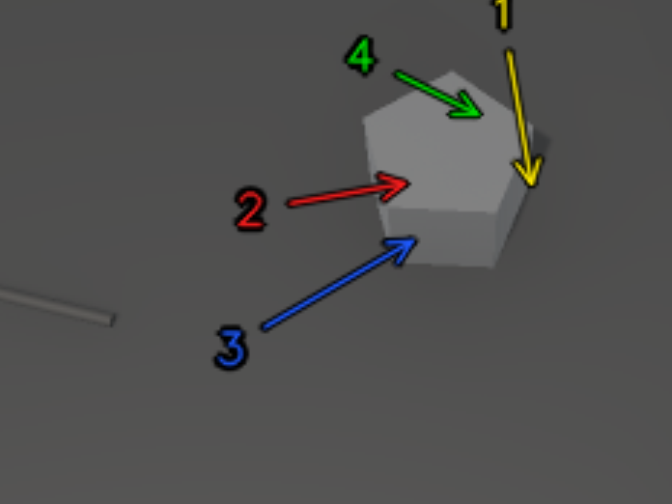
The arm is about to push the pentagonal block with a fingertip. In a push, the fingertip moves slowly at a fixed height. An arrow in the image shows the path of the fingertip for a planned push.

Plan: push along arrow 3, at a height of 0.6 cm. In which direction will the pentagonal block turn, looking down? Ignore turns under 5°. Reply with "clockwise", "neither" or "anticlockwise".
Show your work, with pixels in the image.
The push goes from (264, 327) to (411, 241).
In the image, it goes mostly right.
The center of mass is at (447, 175). Projected to the push's height, it's at (447, 193).
The push's line passes below the center of mass.
Pushing right, below the center of mass, turns it counterclockwise.
Answer: anticlockwise
